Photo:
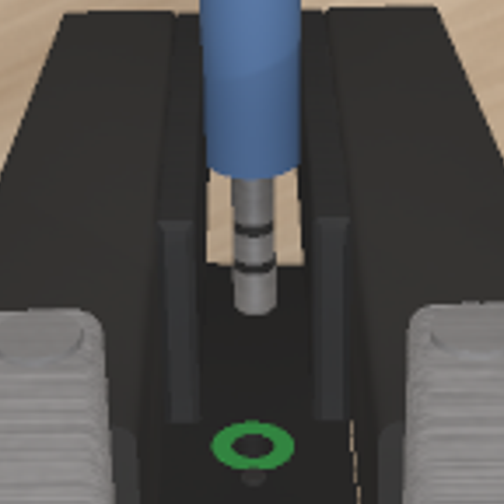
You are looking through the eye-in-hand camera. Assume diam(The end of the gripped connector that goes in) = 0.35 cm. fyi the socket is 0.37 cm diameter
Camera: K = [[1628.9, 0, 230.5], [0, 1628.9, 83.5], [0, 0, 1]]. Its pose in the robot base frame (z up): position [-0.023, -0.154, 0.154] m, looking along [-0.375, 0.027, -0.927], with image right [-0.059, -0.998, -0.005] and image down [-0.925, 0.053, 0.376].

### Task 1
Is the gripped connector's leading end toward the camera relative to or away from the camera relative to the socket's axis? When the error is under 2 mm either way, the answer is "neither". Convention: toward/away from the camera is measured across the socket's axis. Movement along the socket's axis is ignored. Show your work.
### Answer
Tip at (255, 307), socket at (253, 446)
Gap along the axis ≈ 13.7 mm
Pushed straight in, it lands at (253, 446)
Its miss has a component of 0.4 px toward the camera
Scale that way ≈ 6.71 px/mm
Offset = 0.4 / 6.71 = 0.1 mm
So: neither
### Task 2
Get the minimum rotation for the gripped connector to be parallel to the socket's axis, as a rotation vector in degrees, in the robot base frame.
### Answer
[0, 2, -1]
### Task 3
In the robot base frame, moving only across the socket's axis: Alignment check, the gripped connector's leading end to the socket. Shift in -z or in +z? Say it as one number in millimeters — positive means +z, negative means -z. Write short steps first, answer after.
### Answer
Move right ≈ -0.1 mm, along [-0.06, -1.00, 0.01]
Move away from the camera ≈ 0.1 mm, along [0.00, -0.01, -1.00]
z: -0.1 × 0.01 + 0.1 × -1.0 = -0.1 mm
So: -0.1
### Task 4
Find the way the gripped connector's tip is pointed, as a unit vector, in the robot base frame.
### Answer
[-1.00, 0.04, -0.03]
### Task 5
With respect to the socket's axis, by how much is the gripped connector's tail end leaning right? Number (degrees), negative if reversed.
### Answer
-1
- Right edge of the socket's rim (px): (274, 446)
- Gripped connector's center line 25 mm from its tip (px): (250, 29)
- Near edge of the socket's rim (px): (252, 458)
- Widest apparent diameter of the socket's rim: 43 px
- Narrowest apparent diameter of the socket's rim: 25 px
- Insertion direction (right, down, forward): [0.00, 0.93, 0.38]
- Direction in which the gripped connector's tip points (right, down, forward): [0.02, 0.91, 0.40]
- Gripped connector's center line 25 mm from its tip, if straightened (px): (257, 26)
